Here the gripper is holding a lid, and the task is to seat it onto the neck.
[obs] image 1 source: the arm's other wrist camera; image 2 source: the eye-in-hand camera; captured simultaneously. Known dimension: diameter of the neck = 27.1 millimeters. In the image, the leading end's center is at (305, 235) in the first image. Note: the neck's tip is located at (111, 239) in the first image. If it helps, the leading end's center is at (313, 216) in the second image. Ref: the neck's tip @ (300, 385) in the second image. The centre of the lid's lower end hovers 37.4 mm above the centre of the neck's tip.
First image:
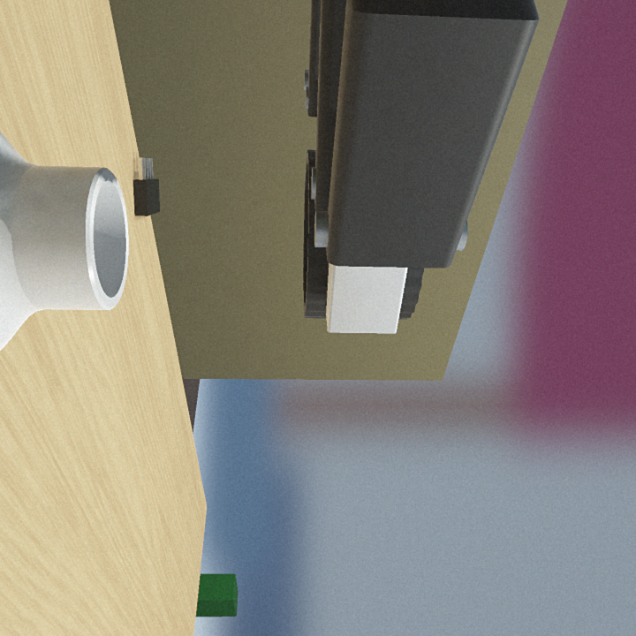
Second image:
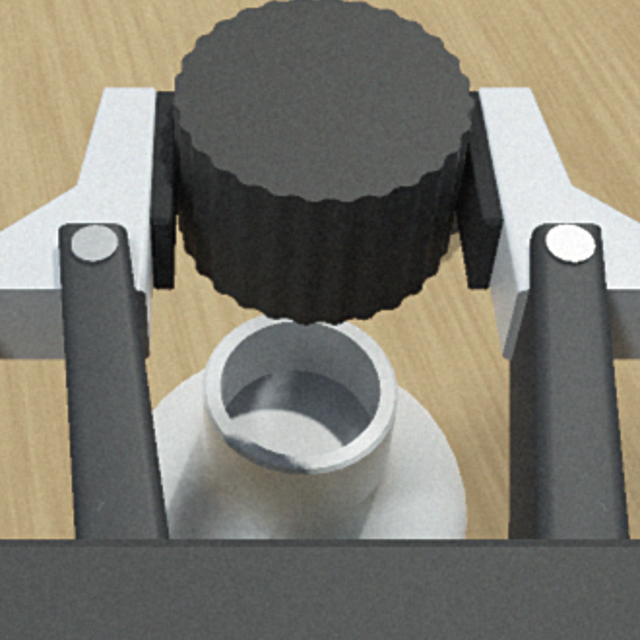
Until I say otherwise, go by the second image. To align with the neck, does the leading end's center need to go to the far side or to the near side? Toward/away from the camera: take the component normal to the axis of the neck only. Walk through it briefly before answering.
The second image: leading end at (313, 216), neck at (300, 385)
The first image: leading end at (305, 235), neck at (111, 239)
Let g be the gap along the axis, d the offset away from the second image's camera, and s the offset to the right in the second image
s ≈ 0.2 mm
In the second image it looks 19.7 mm out along the axis: 0.57 g + 0.82 d = 19.7
In the first image it looks 35.8 mm out along the axis: 0.96 g + 0.1 d - 0.25 s = 35.8
Solving: g = 37.6 mm, d = -2.1 mm
=> Far side

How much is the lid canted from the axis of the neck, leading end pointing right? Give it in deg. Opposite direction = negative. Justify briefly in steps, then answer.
Leading end at (313, 216)
20 mm back along its center line: (322, 92)
If it were straight, that would be at (322, 92)
The difference has a component of 0.0 px left
At about 9.35 px/mm, that's 0.0 / 9.35 = 0.0 mm
Its tail end leans asin(0.0 / 20) = 0° that way
=> 0

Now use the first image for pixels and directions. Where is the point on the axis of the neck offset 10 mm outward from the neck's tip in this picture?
(163, 241)

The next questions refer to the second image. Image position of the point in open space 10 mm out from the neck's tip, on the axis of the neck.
(303, 342)

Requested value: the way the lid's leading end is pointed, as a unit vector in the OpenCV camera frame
[0.00, 0.71, 0.70]

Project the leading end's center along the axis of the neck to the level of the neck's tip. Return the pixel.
(300, 397)

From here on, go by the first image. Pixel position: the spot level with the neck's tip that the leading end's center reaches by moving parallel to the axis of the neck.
(109, 231)

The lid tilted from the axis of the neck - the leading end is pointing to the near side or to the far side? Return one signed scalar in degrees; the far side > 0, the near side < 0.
0
